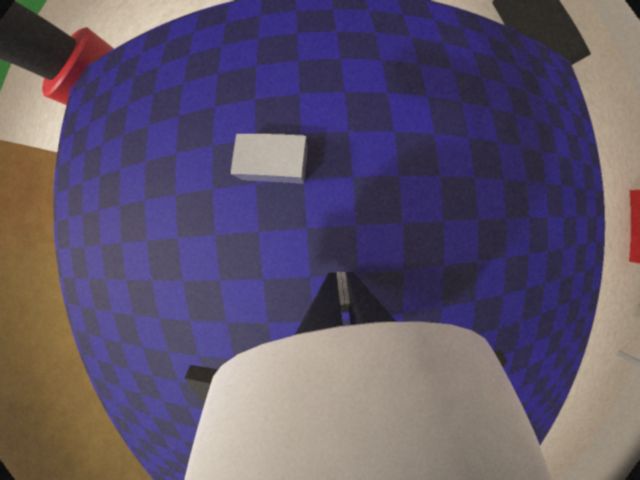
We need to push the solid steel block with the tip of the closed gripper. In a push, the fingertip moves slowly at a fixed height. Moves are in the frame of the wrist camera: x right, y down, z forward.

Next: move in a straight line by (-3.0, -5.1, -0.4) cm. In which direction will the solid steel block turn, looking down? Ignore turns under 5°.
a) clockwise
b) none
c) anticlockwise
c

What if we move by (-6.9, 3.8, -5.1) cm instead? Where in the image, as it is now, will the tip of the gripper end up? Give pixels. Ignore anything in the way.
(165, 384)
